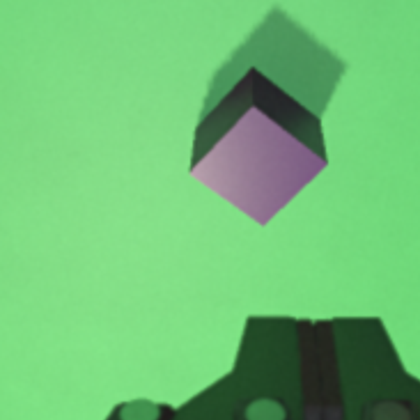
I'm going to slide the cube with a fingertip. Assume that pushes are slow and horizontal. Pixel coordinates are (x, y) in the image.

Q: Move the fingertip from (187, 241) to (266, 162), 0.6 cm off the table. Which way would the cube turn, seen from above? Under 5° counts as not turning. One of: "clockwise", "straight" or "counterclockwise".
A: counterclockwise
